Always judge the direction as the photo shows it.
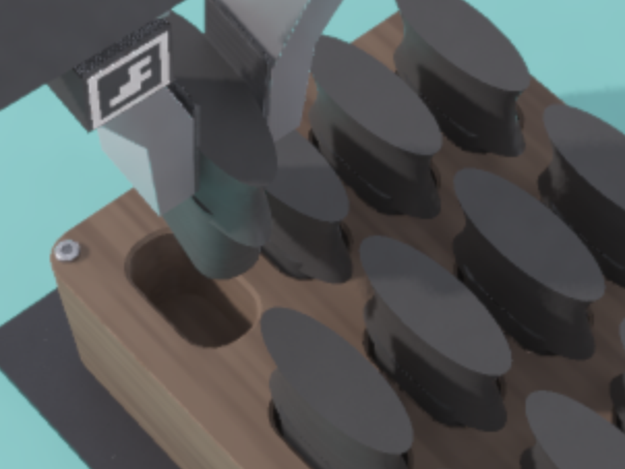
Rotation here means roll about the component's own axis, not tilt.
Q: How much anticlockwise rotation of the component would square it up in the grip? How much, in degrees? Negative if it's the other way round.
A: 7
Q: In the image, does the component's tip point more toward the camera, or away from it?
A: away
